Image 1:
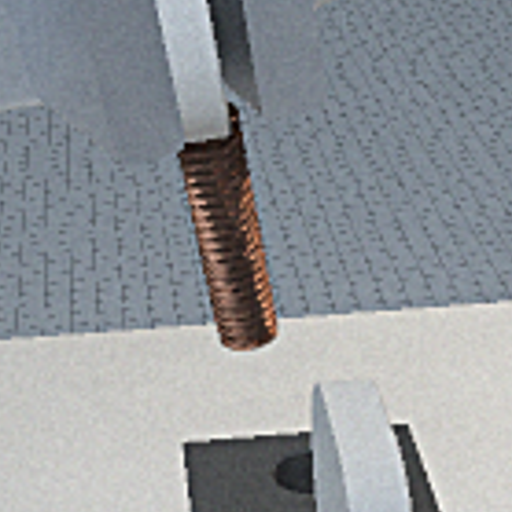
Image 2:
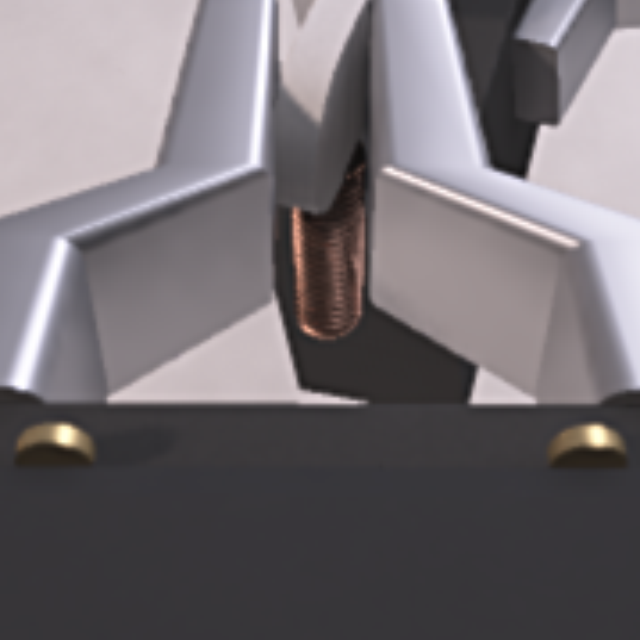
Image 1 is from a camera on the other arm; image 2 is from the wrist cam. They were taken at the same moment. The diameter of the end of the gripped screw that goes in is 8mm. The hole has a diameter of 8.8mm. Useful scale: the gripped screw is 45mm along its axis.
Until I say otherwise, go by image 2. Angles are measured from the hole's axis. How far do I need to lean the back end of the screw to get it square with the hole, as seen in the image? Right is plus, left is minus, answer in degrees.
-8°
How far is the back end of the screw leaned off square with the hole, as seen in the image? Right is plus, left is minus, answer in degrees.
8°
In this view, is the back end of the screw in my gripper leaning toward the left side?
No
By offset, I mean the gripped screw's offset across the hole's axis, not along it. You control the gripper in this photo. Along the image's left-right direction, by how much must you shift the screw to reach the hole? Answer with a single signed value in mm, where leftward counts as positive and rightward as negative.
-7.5 mm
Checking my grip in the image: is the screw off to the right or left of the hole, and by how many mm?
Left, 7.5 mm
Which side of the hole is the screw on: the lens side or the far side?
the lens side
